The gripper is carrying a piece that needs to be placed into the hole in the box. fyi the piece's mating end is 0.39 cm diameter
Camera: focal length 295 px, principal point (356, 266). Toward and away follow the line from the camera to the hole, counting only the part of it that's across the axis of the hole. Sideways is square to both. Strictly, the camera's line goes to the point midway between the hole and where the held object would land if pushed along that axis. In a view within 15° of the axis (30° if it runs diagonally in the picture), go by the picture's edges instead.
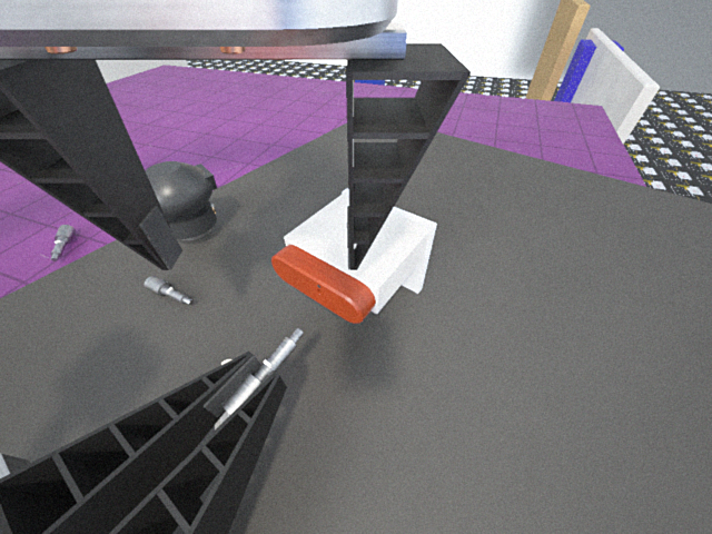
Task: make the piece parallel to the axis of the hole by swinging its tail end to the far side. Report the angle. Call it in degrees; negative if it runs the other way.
-6

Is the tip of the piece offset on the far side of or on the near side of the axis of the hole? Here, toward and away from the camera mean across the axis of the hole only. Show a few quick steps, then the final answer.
Tip at (300, 331), hole at (320, 292)
Gap along the axis ≈ 23.2 mm
Pushed straight in, it lands at (333, 298)
Its miss has a component of 4.9 px to the near side
Scale that way ≈ 0.85 px/mm
Offset = 4.9 / 0.85 = 5.8 mm
Final answer: Near side
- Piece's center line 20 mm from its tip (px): (269, 367)
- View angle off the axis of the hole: 65 deg
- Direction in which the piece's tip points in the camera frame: [0.57, -0.69, 0.45]
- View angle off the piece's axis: 79 deg
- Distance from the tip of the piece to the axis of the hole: 8.8 mm
